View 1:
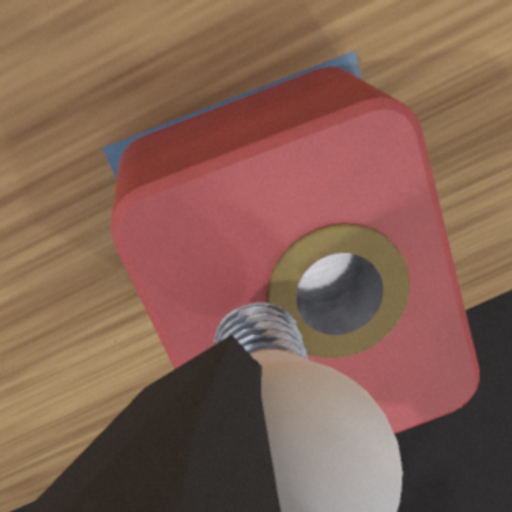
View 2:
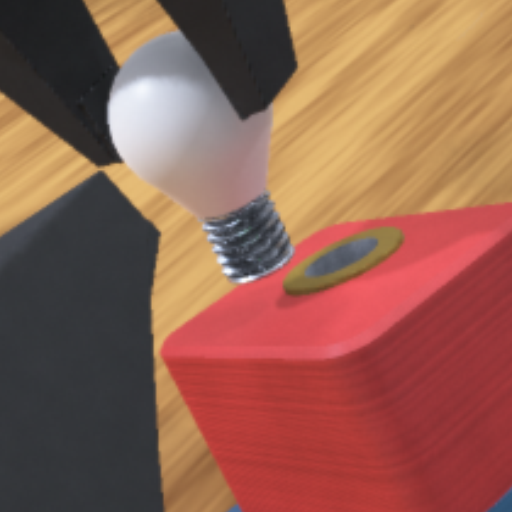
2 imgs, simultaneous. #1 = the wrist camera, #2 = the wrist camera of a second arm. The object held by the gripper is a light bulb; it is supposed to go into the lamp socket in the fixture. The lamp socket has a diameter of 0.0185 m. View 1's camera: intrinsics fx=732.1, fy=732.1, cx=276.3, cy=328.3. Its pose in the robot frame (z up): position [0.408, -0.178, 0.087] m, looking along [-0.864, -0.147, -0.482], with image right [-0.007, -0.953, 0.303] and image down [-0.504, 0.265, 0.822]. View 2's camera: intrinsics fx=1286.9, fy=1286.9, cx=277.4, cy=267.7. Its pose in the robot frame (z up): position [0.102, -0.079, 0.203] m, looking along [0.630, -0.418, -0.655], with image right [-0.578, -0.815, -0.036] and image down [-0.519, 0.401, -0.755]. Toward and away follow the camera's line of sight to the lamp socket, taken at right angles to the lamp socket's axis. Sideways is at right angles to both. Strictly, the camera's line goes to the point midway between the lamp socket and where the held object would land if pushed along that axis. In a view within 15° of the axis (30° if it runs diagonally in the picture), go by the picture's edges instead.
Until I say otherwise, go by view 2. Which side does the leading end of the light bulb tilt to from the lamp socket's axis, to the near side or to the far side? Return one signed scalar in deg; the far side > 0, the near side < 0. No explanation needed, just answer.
6
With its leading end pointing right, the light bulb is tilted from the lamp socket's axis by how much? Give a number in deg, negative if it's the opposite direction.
-1
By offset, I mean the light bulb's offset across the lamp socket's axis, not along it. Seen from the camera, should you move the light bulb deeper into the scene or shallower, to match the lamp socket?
Deeper
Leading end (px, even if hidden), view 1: (256, 336)
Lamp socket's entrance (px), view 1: (340, 295)
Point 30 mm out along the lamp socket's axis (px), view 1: (380, 366)
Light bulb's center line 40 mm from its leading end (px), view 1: (289, 483)
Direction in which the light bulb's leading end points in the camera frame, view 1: [-0.15, -0.54, 0.83]
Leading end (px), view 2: (261, 265)
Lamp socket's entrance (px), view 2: (341, 257)
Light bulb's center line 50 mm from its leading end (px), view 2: (166, 60)
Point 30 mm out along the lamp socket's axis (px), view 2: (286, 139)
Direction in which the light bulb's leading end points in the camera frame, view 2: [0.39, 0.85, 0.36]
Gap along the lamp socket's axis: 8.5 mm
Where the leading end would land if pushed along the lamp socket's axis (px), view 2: (277, 299)
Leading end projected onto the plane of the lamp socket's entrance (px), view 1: (250, 317)
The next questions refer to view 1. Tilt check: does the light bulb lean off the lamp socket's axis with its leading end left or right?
Right
